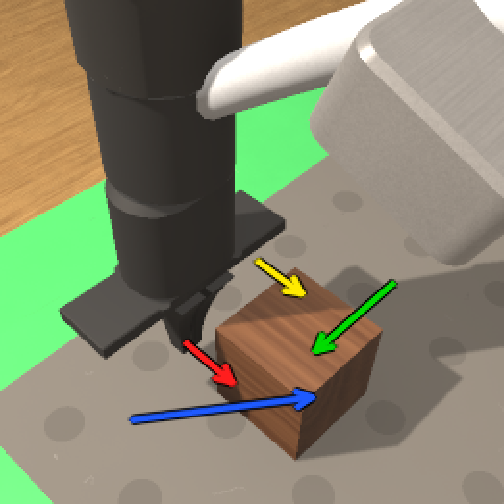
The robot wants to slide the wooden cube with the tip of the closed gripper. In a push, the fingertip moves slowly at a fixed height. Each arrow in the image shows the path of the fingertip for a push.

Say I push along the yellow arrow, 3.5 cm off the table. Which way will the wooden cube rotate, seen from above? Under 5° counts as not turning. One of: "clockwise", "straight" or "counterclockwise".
clockwise
